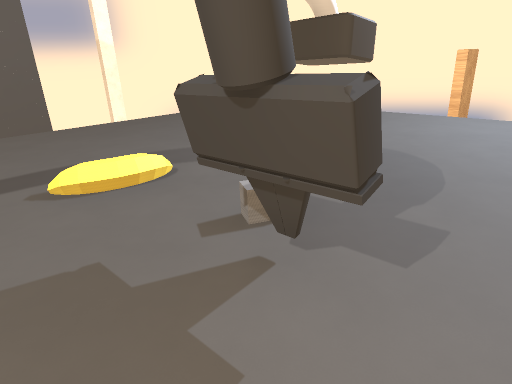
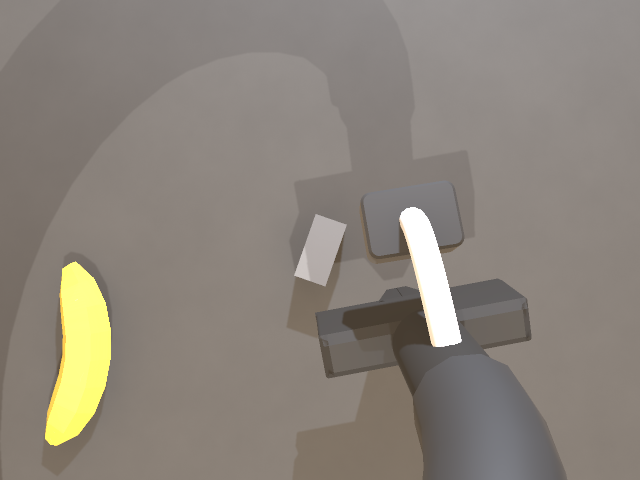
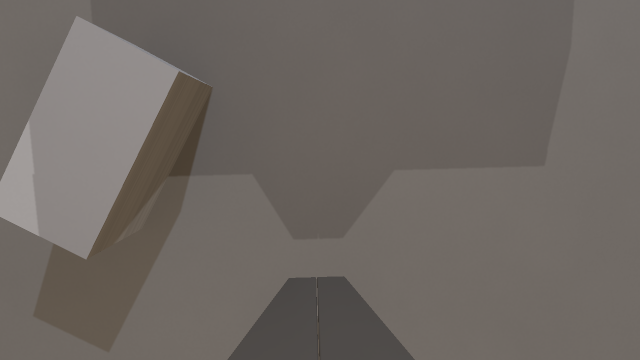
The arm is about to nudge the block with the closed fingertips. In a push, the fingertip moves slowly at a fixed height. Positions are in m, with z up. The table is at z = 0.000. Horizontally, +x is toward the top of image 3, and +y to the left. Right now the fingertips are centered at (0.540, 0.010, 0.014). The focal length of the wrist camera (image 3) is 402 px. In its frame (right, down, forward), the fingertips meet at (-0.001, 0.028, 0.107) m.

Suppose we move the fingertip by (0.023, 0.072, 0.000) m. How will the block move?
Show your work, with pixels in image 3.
The push goes from (316, 284) to (35, 198).
In image 3, it goes mostly left.
The center of mass is at (114, 140).
The push's line passes below the center of mass.
Pushing left, below the center of mass, turns it clockwise.
Answer: It slides, and turns clockwise by about 45° (seen from above).
